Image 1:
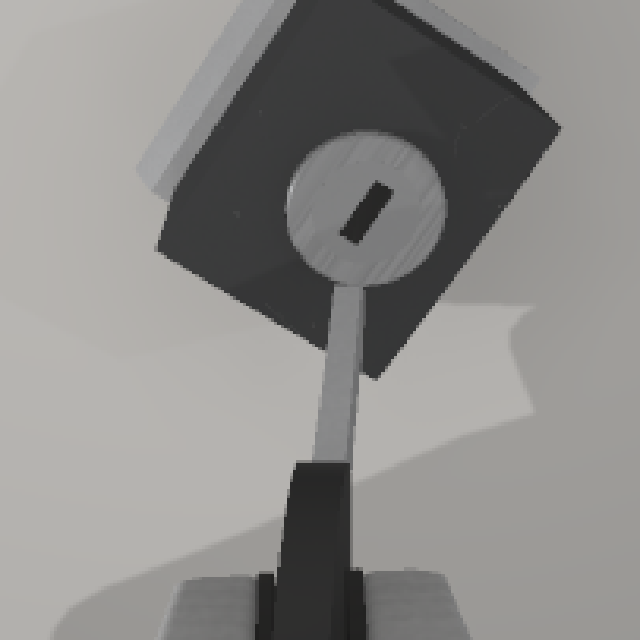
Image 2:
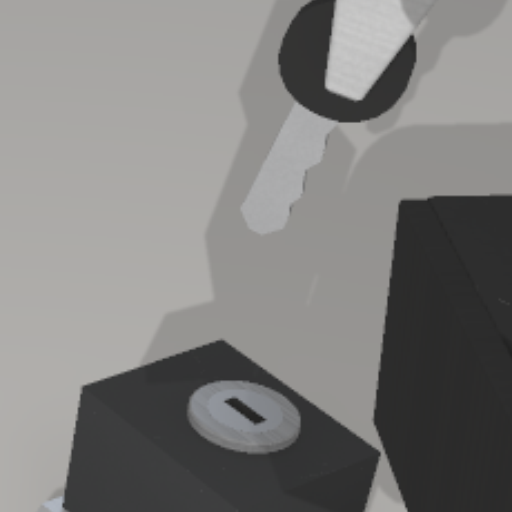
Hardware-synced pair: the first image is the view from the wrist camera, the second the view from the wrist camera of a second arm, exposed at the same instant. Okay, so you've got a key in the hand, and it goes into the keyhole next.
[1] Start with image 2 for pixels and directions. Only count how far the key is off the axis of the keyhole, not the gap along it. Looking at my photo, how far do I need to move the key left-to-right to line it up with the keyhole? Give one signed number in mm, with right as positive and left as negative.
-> +5 mm
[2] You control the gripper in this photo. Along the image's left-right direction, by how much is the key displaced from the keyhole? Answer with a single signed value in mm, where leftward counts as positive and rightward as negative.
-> +5 mm
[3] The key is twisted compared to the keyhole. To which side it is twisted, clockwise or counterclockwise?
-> Counterclockwise
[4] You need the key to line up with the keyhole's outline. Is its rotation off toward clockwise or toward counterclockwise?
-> It's off toward counterclockwise.
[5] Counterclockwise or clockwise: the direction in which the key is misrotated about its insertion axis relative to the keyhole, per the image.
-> counterclockwise
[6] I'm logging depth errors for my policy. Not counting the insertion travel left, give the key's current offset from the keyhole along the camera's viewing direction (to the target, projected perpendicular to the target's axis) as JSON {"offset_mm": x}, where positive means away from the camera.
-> {"offset_mm": -4}
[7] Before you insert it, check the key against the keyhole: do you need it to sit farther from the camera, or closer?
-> Farther
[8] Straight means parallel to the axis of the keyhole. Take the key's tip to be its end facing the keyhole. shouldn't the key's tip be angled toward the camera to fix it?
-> yes
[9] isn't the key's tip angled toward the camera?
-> no
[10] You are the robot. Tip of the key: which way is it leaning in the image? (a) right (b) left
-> b
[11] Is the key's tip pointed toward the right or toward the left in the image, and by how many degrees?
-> Toward the left, 13°
